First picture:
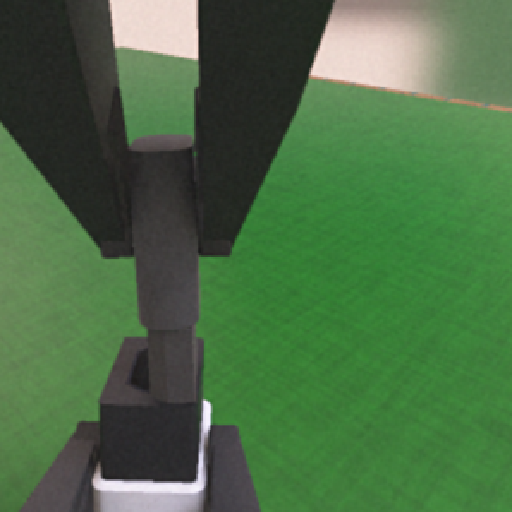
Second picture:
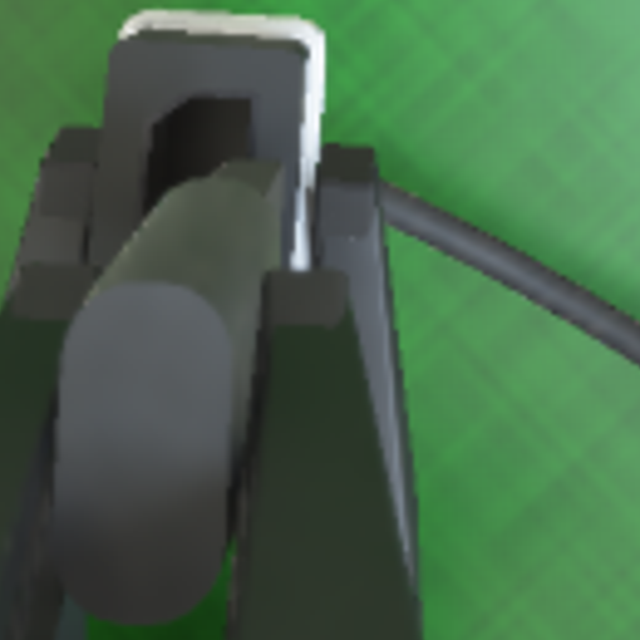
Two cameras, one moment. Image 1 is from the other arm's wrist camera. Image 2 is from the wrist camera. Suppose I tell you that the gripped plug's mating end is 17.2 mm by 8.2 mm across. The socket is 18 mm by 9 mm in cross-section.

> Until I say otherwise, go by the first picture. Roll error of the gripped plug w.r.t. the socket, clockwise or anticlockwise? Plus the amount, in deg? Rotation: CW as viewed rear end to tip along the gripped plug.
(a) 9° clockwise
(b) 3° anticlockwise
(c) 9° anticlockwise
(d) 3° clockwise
b

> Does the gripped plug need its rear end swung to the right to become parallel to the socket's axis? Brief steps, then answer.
Tip at (175, 377)
30 mm back along its center line: (167, 229)
If it were straight, that would be at (174, 227)
The difference has a component of 7.4 px to the left
At about 5.53 px/mm, that's 7.4 / 5.53 = 1.3 mm
Its rear end leans asin(1.3 / 30) = 2° that way, so its tip points to the right
Answer: yes

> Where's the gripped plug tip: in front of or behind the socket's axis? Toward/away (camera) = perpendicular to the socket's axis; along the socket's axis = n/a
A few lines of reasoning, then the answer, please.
Tip at (175, 377), socket at (156, 367)
Gap along the axis ≈ 0.5 mm
Pushed straight in, it lands at (175, 379)
Its miss has a component of 13.5 px toward the viewer
Scale that way ≈ 2.6 px/mm
Offset = 13.5 / 2.6 = 5.2 mm
Answer: in front

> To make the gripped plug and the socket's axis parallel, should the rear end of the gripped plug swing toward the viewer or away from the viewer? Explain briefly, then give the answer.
If it were straight, the gripped plug would be seen about 60° from end-on
It's seen about 58° from end-on
Its rear end leans 60 - 58 = 2° toward the viewer, so its tip points away from the viewer
Answer: away

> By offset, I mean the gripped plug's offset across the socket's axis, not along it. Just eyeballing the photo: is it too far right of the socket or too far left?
It's too far right.

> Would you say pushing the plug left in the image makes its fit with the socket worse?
No
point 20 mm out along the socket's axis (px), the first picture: (155, 272)
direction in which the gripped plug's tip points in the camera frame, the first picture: [0.03, 0.97, 0.23]
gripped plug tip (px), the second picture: (234, 260)
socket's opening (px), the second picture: (193, 200)
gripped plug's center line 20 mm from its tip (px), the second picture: (202, 326)
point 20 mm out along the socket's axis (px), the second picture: (167, 244)
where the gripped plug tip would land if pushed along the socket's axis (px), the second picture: (235, 259)
